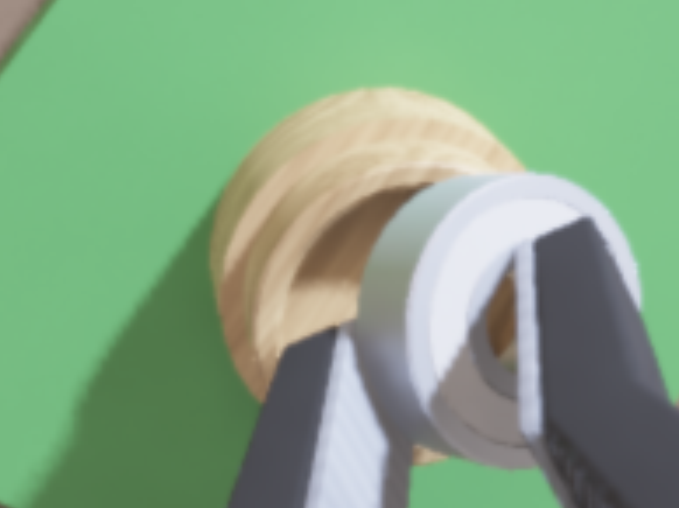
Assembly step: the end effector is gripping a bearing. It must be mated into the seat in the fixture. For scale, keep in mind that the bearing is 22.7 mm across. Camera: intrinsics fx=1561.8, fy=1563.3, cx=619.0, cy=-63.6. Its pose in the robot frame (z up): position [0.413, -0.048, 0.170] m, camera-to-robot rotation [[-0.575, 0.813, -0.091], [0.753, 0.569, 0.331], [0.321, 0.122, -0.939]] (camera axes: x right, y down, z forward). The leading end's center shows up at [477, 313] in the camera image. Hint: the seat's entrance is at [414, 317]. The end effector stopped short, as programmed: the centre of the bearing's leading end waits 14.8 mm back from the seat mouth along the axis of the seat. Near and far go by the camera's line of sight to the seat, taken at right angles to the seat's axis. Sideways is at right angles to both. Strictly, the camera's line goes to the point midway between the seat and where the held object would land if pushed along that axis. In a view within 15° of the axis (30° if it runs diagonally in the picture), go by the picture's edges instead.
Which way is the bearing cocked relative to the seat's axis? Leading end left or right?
left
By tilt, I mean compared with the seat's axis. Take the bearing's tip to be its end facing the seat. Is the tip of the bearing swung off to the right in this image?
No.
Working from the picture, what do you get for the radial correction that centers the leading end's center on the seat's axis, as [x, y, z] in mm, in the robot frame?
[5.8, 1.5, 0.0]
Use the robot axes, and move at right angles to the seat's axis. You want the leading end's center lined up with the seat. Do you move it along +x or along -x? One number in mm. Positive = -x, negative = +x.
-6
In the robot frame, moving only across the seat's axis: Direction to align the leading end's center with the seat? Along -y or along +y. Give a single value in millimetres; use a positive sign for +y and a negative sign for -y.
1
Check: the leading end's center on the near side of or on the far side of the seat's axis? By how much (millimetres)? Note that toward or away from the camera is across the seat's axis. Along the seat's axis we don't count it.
near side, 4 mm
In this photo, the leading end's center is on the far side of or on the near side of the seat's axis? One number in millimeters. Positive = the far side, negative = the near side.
-4
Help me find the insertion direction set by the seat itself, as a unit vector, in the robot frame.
[0.00, 0.00, -1.00]
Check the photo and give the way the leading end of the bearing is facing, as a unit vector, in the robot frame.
[0.39, -0.15, -0.91]
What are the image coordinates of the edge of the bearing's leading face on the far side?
[543, 419]
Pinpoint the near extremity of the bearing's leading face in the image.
[408, 202]
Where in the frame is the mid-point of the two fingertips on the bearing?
[464, 338]
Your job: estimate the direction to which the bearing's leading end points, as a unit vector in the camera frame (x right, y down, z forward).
[-0.62, 0.12, 0.77]
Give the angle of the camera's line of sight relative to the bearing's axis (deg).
34°
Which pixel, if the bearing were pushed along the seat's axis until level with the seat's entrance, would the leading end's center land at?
[439, 257]
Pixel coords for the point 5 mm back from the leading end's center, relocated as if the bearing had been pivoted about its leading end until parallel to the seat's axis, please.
[492, 335]
